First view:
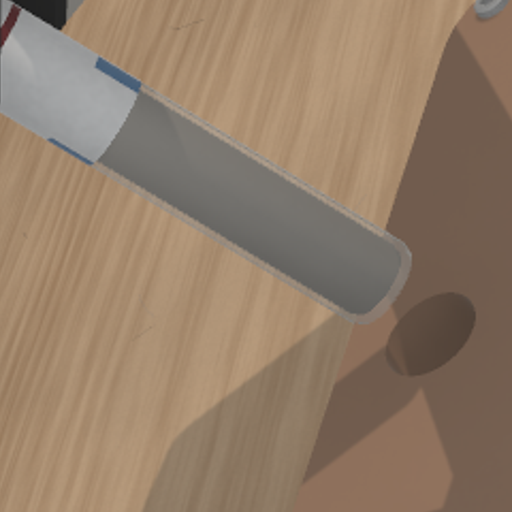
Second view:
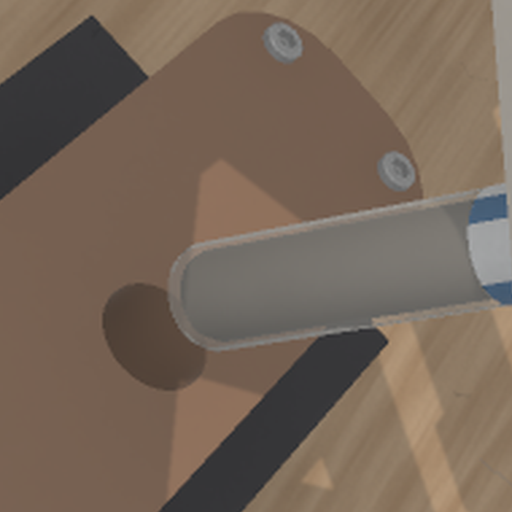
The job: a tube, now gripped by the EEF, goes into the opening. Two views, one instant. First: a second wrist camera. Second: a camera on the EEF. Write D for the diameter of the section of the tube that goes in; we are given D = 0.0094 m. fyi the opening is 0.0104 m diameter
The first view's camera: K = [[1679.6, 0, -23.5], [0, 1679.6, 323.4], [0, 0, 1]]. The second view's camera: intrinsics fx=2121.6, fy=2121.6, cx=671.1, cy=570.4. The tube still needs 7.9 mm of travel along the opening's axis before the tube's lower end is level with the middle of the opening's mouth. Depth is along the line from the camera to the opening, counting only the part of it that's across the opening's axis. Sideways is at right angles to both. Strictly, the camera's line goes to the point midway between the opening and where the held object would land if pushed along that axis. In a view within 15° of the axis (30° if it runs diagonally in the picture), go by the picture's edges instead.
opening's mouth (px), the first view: (429, 334)
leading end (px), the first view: (385, 287)
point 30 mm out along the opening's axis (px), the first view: (251, 146)
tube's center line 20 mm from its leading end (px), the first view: (216, 184)
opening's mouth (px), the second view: (155, 336)
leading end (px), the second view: (203, 298)
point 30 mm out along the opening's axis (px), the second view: (350, 178)
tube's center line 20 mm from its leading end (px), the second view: (386, 266)
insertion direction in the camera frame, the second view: [-0.67, 0.35, 0.65]
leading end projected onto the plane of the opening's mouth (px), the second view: (155, 336)
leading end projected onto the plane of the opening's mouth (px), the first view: (429, 333)
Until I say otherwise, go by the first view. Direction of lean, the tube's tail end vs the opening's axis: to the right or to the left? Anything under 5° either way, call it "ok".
left
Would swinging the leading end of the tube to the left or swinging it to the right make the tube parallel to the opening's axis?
left
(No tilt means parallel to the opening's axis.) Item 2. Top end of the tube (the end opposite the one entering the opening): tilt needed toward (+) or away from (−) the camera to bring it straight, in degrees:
15°
